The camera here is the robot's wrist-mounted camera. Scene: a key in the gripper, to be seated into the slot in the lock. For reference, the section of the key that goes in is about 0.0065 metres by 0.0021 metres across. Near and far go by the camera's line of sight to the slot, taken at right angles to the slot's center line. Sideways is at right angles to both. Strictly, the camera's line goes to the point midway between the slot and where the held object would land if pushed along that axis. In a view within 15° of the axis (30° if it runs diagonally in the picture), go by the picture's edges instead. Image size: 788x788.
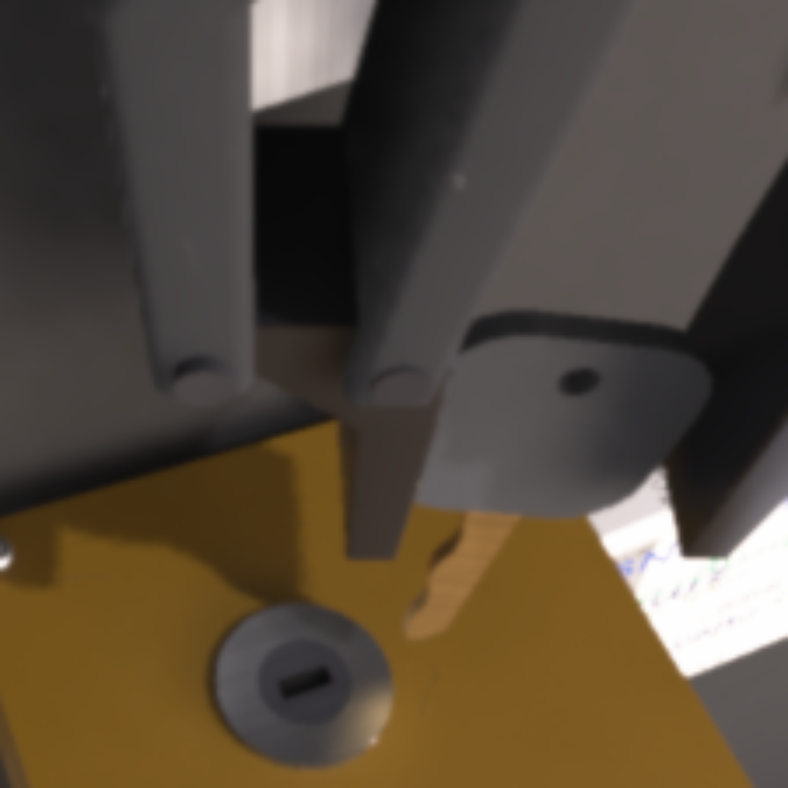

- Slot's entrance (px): (304, 682)
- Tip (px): (412, 631)
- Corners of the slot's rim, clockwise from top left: (275, 681), (325, 664), (334, 683), (283, 700)
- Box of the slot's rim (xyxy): [275, 664, 334, 700]
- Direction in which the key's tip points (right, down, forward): [-0.16, 0.52, 0.84]
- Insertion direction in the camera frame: [-0.05, 0.48, 0.88]
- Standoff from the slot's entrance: 9.3 mm

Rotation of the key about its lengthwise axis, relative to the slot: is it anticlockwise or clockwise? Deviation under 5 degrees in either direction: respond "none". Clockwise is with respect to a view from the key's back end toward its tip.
Clockwise

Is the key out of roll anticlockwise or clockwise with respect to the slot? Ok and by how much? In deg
Clockwise, 21 degrees

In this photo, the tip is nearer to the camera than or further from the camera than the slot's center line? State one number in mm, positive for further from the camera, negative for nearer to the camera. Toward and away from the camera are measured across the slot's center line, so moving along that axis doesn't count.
7.6

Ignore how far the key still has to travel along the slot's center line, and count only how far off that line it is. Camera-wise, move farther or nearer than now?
Nearer

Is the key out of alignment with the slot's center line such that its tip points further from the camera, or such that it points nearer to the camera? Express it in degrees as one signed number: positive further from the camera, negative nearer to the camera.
-5

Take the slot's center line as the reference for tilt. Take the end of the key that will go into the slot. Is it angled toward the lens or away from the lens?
Toward the lens

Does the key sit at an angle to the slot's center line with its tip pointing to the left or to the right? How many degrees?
Left, 5 degrees

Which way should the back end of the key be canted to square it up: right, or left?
It should be canted left.
